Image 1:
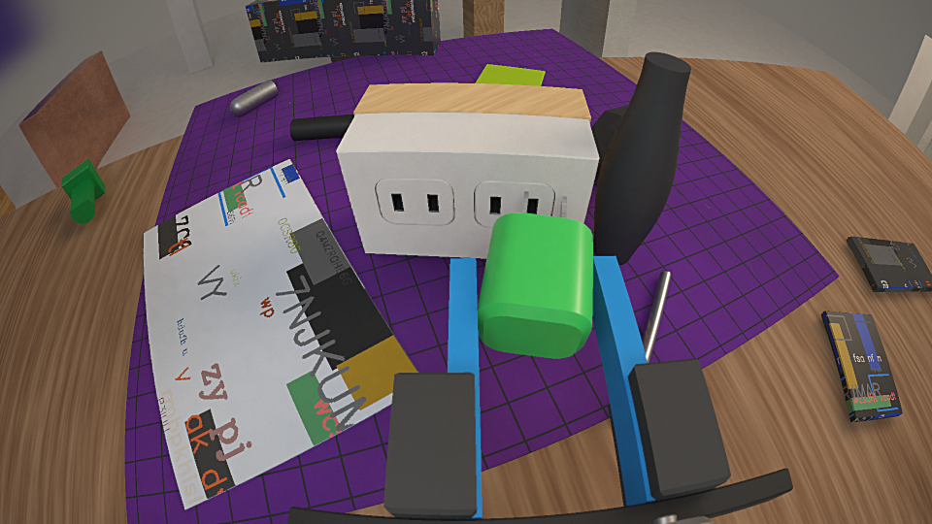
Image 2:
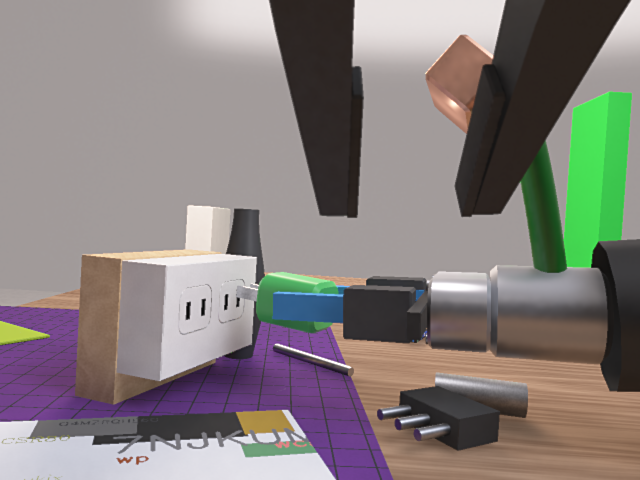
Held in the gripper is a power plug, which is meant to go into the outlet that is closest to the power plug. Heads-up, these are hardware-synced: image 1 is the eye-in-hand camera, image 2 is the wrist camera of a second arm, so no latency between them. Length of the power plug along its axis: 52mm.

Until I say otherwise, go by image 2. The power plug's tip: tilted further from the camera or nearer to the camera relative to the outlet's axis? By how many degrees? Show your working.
If it were straight, the power plug would be seen about 62° from end-on
It's seen about 57° from end-on
Its tail end leans 62 - 57 = 5° nearer to the camera, so its tip points further from the camera
Answer: 5 degrees further
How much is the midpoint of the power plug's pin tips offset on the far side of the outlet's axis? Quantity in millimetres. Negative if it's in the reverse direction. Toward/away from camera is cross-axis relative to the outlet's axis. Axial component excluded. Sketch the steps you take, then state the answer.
Image 2: tip at (243, 290), outlet at (232, 300)
Image 1: tip at (544, 199), outlet at (513, 206)
Let g be the gap along the axis, d the offset away from image 2's camera, and s the offset downward in image 2
s ≈ -6.5 mm
In image 2 it looks 5.3 mm out along the axis: 0.87 g + 0.49 d + 0.01 s = 5.3
In image 1 it looks 10.4 mm across the axis (right is positive): 0.97 d - 0.22 s = 10.4
Solving: g = 1.0 mm, d = 9.2 mm
Answer: 9.2
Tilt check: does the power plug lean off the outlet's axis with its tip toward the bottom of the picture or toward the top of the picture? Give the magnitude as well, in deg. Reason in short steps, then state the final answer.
Tip at (243, 290)
10 mm back along its center line: (258, 293)
If it were straight, that would be at (259, 291)
The difference has a component of 1.4 px toward the bottom of the picture
At about 1.84 px/mm, that's 1.4 / 1.84 = 0.8 mm
Its tail end leans asin(0.8 / 10) = 5° that way, so its tip points toward the top of the picture
Answer: 5 degrees up
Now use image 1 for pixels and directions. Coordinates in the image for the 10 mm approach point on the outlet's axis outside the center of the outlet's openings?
(513, 227)
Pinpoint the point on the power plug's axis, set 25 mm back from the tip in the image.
(539, 258)
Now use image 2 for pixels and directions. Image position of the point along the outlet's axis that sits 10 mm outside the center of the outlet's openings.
(248, 302)
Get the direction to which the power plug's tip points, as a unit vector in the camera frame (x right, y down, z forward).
[-0.88, -0.13, 0.46]
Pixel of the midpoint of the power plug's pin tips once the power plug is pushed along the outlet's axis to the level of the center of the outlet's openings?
(242, 289)
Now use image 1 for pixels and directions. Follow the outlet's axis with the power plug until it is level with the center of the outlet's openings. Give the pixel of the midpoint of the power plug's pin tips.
(544, 197)
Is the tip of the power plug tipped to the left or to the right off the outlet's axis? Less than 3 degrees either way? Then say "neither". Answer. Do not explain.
Right
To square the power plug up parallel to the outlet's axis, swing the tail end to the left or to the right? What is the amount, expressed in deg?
6 degrees right
